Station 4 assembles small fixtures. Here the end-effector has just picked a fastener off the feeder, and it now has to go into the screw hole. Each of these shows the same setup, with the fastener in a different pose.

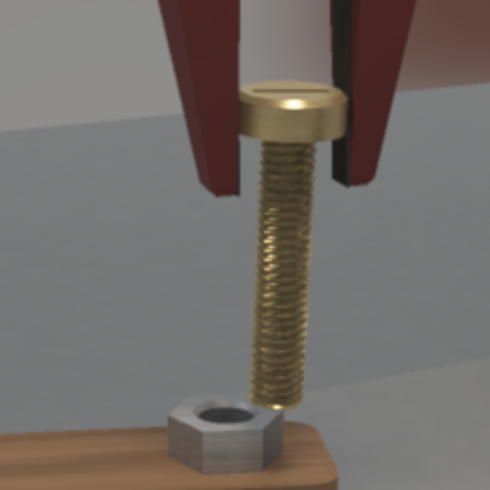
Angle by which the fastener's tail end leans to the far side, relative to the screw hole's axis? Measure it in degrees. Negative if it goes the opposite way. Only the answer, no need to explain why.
-2

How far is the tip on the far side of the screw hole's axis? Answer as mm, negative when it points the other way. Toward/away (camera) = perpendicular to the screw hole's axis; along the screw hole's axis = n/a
-11.2

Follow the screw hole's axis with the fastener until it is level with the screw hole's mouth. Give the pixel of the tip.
[275, 430]

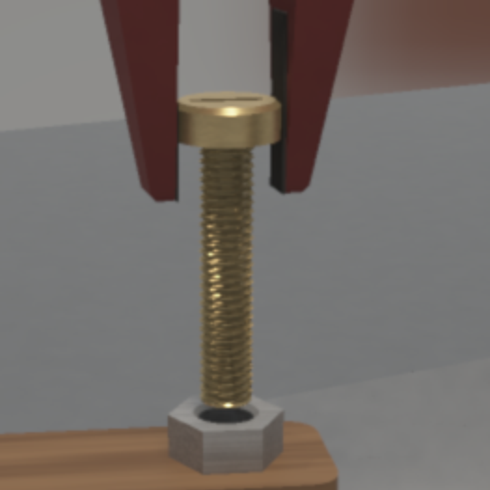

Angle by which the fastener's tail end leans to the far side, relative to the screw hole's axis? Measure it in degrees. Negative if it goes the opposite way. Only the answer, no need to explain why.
0

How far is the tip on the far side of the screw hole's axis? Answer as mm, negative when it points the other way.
0.0

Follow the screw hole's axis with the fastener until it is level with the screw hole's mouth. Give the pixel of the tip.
[226, 411]

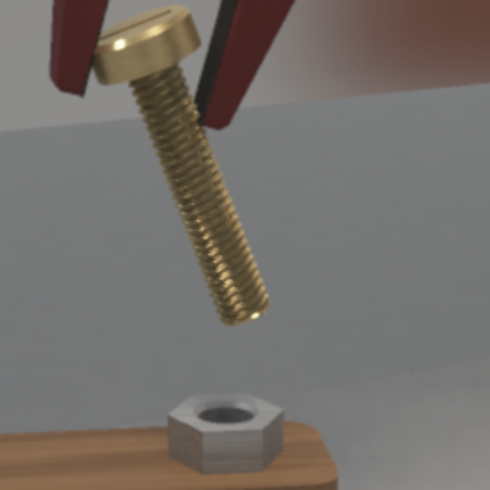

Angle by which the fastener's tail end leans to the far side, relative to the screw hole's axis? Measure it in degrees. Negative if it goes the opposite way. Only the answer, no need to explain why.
-5

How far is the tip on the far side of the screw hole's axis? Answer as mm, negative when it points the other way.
-1.3

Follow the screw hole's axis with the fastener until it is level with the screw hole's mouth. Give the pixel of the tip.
[245, 414]

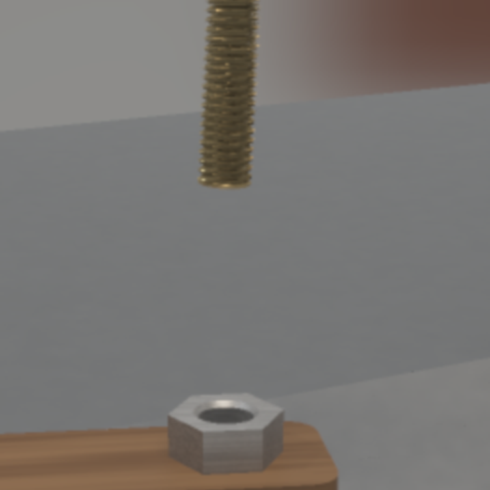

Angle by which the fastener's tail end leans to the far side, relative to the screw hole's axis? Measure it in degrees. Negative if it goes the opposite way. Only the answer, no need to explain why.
2

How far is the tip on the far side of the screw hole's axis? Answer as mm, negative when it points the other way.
1.5

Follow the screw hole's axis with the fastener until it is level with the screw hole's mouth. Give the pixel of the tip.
[224, 409]

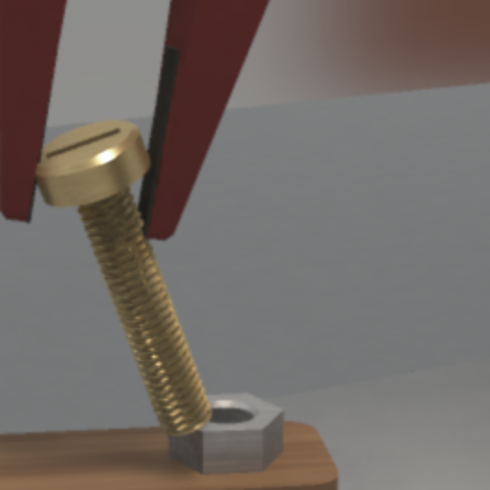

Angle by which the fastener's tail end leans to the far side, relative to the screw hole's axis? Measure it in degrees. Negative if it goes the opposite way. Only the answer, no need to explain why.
-10

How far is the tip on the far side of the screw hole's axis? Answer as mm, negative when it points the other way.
-12.2

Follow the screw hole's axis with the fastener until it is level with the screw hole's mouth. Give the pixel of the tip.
[187, 432]
